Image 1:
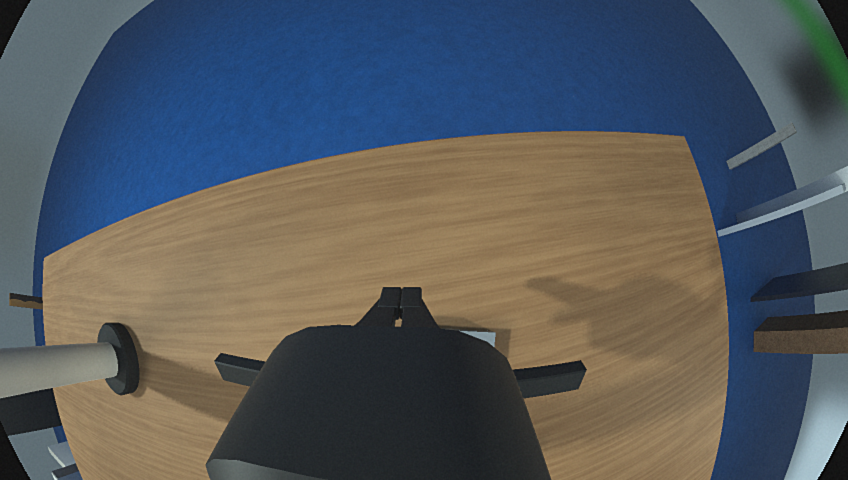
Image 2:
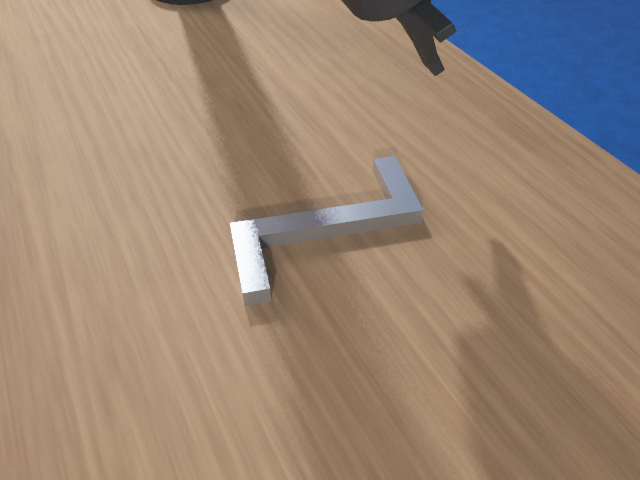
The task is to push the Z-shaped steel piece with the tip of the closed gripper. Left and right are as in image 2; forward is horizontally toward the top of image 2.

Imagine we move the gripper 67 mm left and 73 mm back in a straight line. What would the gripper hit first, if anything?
Nothing
